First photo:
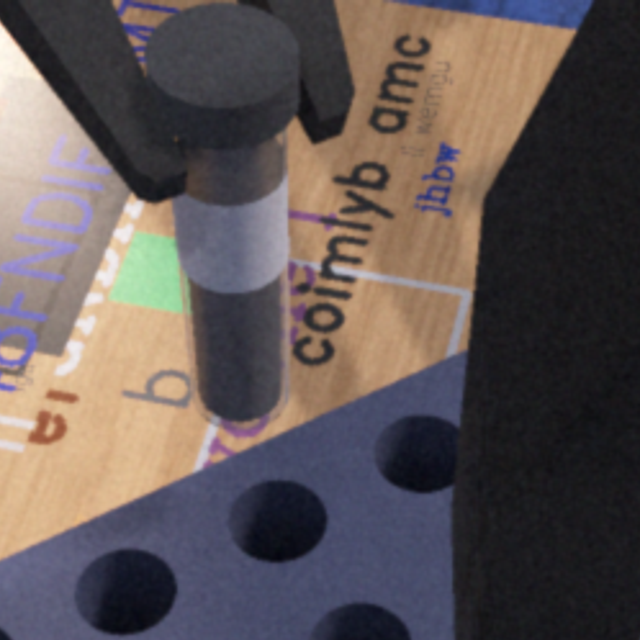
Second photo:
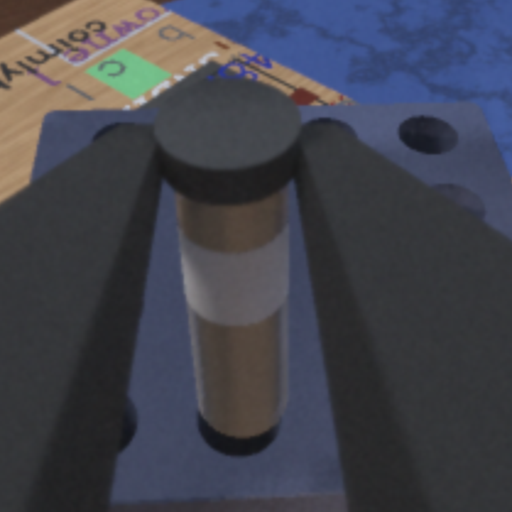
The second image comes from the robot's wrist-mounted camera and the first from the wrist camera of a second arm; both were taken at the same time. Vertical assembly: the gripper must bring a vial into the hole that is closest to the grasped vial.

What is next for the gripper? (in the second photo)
Tilt the vial's upper end 2 deg right, pivoting on its tip. Shift the vial 0.7 mm left and 10.3 mm to the far side. Then push it straight in.
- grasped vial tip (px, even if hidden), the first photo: (240, 395)
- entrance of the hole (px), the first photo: (277, 520)
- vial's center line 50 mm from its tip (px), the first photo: (227, 151)
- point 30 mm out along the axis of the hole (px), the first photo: (267, 411)
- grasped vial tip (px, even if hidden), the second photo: (242, 399)
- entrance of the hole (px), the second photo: (239, 417)
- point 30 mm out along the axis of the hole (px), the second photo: (240, 329)
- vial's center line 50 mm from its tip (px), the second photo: (232, 202)
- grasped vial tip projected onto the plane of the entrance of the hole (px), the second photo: (241, 463)
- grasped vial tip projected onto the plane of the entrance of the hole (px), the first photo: (250, 479)

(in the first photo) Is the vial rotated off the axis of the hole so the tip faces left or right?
left
